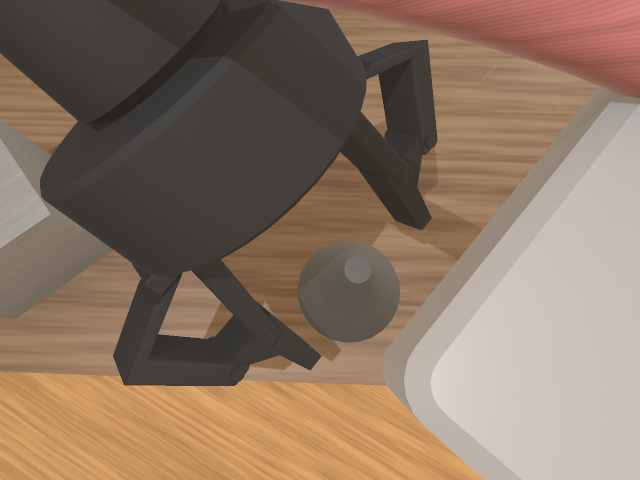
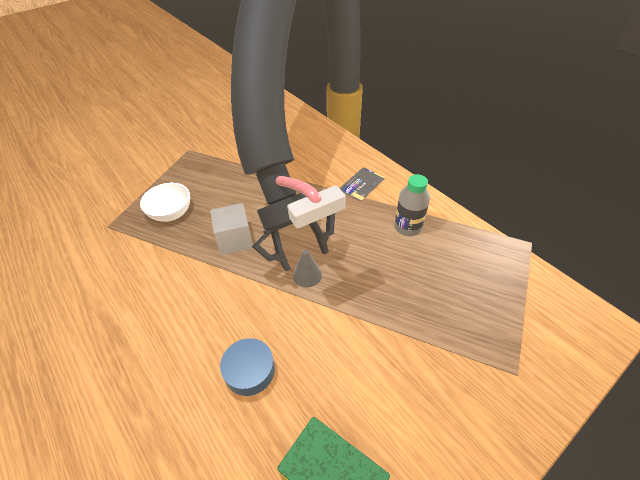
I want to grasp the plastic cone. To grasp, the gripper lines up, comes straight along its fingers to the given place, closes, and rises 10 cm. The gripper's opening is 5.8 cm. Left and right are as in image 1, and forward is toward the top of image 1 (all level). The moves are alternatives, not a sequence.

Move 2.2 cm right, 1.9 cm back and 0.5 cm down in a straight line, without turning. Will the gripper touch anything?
No.

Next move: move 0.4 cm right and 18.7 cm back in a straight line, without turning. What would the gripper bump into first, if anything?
The plastic cone

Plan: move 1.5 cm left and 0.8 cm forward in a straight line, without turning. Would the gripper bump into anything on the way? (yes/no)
no

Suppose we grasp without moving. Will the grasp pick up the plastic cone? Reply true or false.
true

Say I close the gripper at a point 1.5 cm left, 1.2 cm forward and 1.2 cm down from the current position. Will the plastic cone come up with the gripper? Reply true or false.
false

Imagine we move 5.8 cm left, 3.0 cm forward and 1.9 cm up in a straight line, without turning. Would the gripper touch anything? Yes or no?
No

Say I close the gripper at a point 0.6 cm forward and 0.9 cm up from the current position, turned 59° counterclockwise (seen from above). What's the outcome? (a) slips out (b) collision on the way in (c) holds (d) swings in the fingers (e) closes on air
c
